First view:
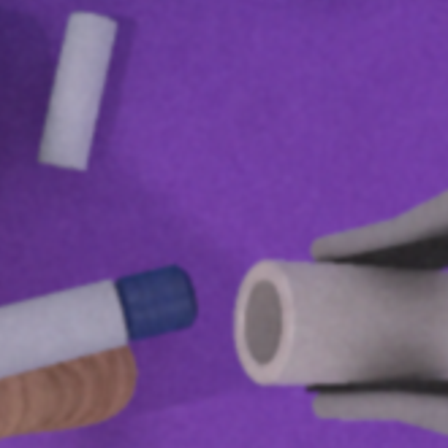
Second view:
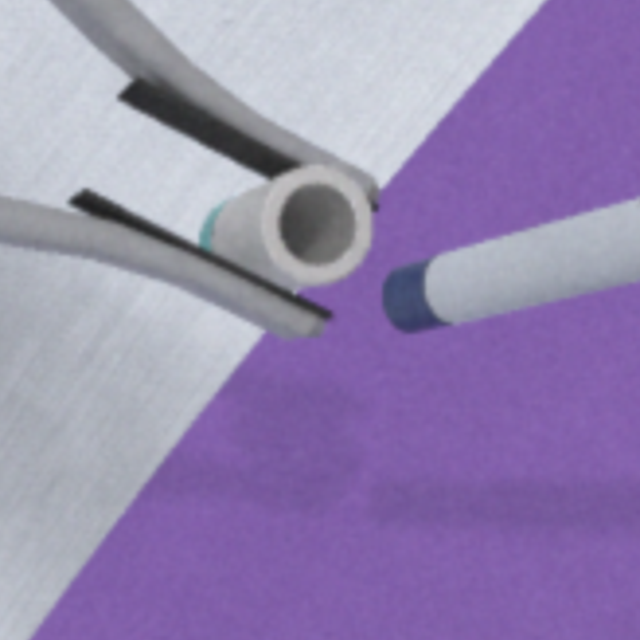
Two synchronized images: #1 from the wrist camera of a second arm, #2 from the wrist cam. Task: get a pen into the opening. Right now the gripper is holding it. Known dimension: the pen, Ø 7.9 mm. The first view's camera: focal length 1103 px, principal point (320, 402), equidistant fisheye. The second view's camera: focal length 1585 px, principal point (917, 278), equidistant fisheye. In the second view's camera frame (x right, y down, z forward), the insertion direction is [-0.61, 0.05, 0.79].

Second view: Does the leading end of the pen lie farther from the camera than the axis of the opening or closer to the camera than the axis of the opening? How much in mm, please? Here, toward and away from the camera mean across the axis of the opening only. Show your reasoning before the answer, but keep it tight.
The second view: leading end at (403, 301), opening at (319, 224)
The first view: leading end at (190, 293), opening at (260, 322)
Let g be the gap along the axis, d the offset away from the second view's camera, and s the offset downward in the second view
s ≈ 10.4 mm
In the second view it looks 7.0 mm out along the axis: 0.29 g + 0.95 d - 0.09 s = 7.0
In the first view it looks 8.3 mm out along the axis: 0.89 g + 0.35 d + 0.3 s = 8.3
Solving: g = 2.9 mm, d = 7.5 mm
=> farther, 7.5 mm
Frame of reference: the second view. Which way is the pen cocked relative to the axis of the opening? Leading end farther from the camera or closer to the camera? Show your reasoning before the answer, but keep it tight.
If it were straight, the pen would be seen about 19° from end-on
It's seen about 39° from end-on
Its tail end leans 39 - 19 = 20° farther from the camera, so its leading end points closer to the camera
=> closer
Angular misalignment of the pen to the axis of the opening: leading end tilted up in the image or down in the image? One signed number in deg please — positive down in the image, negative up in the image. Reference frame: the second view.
3
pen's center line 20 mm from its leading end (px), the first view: (25, 336)
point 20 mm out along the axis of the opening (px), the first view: (85, 318)
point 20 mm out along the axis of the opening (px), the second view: (372, 208)
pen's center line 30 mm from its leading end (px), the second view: (582, 254)
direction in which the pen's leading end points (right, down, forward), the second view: [-0.83, 0.17, 0.54]
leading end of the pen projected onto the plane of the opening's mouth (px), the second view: (395, 302)
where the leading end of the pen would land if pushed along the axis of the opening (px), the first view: (213, 294)
